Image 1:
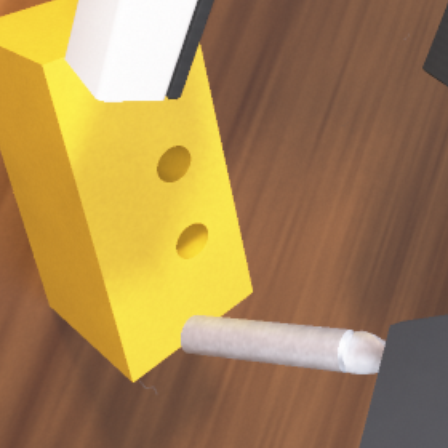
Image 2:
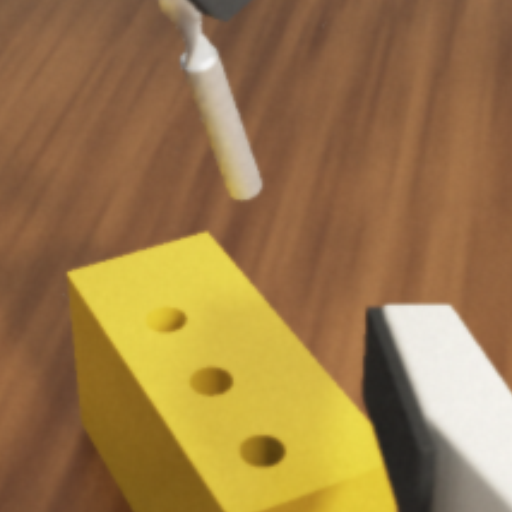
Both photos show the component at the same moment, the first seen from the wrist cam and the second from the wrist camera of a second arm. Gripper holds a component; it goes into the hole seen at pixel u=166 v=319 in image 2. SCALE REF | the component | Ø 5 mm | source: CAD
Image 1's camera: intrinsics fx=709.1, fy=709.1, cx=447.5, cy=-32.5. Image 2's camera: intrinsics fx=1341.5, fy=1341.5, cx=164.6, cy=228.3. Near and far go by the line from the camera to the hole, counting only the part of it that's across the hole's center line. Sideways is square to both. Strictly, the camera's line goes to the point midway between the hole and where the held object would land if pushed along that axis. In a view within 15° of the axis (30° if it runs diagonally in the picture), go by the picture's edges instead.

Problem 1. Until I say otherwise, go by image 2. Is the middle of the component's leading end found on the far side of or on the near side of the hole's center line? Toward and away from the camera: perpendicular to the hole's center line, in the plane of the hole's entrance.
far side
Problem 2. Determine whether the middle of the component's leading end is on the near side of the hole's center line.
no
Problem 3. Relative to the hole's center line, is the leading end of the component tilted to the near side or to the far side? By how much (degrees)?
15° to the far side
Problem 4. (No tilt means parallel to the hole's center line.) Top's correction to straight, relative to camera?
15° away from the camera.
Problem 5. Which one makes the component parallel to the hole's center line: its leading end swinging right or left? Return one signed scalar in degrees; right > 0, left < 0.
-14
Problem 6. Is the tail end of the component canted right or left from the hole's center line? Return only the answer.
left
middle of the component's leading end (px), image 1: (190, 333)
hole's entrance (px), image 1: (192, 240)
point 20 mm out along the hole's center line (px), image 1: (262, 284)
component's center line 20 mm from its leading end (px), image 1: (305, 346)
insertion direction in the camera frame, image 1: [-0.78, -0.11, 0.61]
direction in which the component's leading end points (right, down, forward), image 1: [-0.92, 0.11, 0.38]
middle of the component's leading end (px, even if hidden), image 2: (245, 189)
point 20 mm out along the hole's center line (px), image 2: (161, 210)
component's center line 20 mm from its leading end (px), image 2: (211, 93)
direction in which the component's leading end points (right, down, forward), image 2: [0.27, 0.62, 0.73]
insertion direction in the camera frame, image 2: [0.04, 0.82, 0.57]
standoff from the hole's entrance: 20.3 mm
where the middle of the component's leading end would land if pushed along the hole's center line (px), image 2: (246, 299)
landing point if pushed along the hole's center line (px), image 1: (121, 280)
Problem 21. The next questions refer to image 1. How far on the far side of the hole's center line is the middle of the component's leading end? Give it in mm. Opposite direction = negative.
-7.3
